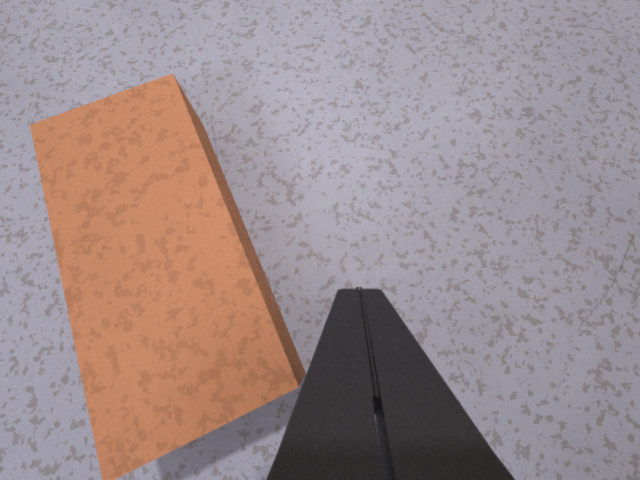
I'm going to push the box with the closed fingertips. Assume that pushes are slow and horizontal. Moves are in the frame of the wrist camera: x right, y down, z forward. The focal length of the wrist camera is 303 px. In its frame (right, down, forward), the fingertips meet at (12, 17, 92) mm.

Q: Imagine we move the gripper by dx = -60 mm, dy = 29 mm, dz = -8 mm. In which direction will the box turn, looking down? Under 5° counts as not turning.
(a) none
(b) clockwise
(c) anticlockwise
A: b

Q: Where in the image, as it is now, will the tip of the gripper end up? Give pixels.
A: (146, 405)

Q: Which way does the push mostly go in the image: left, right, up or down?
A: left

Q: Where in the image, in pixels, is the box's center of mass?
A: (169, 250)

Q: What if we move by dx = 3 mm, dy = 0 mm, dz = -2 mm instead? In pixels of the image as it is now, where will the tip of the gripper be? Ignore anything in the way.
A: (369, 296)
